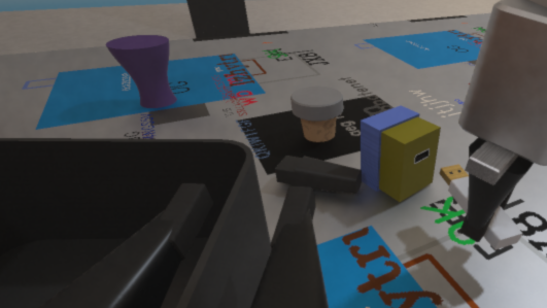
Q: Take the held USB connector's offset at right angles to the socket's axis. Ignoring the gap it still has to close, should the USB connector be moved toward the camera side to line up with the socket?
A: No
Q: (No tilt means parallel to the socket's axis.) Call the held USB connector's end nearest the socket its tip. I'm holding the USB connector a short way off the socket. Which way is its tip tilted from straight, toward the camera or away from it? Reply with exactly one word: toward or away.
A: away
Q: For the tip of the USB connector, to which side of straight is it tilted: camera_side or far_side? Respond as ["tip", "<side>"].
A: ["tip", "far_side"]
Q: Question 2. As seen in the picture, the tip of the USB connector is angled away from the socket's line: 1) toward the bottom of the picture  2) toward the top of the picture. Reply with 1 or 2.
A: 2
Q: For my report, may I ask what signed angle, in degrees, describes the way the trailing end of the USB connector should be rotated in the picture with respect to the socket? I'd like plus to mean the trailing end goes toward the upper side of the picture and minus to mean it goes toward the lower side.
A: +18°
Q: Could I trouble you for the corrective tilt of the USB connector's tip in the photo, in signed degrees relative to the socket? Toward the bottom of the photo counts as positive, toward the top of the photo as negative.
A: +18°
